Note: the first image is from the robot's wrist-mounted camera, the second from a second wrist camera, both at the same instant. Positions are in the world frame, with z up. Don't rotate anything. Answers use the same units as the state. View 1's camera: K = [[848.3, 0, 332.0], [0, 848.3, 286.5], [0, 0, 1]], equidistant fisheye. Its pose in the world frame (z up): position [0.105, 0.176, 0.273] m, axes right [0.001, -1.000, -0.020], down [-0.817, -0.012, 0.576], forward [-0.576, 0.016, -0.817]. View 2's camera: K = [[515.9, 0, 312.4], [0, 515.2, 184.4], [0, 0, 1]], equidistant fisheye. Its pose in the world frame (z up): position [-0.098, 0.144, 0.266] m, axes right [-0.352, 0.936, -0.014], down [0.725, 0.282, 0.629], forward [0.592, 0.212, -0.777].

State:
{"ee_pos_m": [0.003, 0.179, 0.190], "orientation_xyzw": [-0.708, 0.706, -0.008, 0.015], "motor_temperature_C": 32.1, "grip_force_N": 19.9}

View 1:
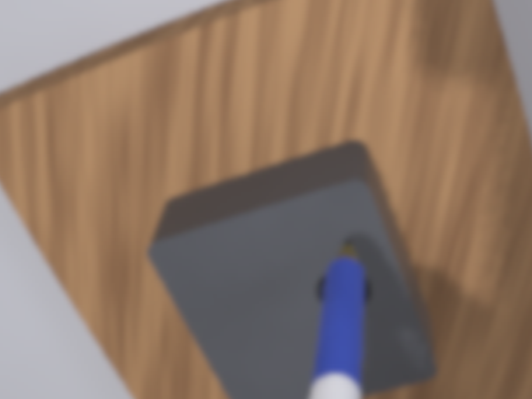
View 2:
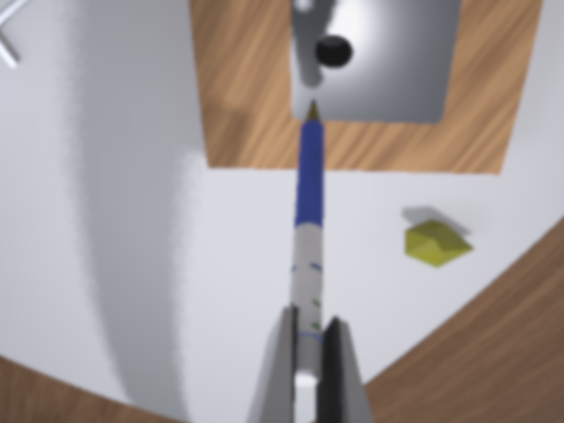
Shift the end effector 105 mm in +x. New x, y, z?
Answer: [0.108, 0.179, 0.190]
